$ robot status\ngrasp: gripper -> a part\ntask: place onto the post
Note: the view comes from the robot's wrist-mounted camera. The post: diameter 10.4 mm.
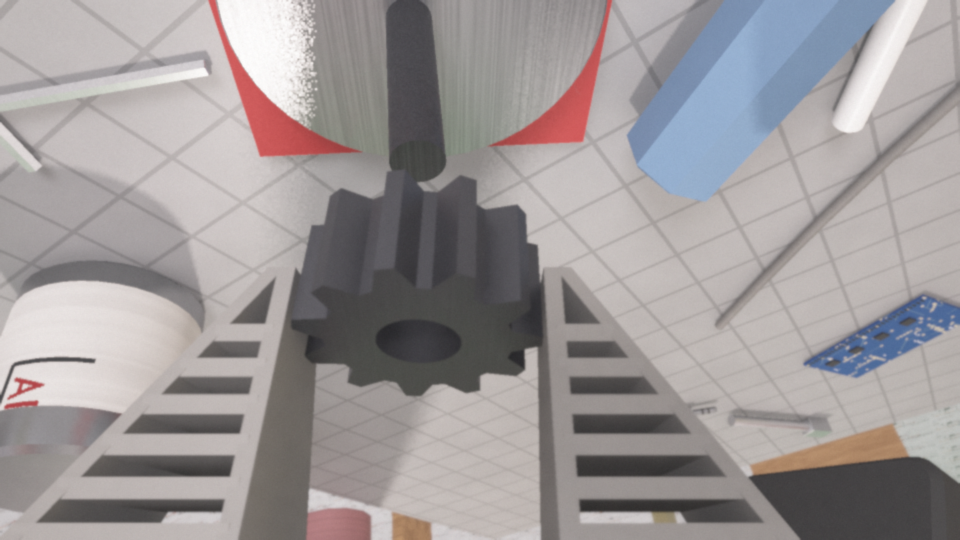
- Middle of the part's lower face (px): (425,250)
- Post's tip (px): (417,162)
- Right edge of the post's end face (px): (446,160)
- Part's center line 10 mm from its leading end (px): (421,306)
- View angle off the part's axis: 52°
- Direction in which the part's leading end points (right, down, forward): [0.00, -0.81, 0.59]
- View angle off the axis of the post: 43°
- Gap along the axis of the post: 26 mm
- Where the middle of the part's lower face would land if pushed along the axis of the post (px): (417,134)
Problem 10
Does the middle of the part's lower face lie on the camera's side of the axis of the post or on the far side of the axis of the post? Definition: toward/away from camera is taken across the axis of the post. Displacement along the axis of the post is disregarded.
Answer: Camera's side
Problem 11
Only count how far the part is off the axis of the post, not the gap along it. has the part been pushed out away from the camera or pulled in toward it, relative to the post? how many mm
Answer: pulled in toward the camera, 7 mm
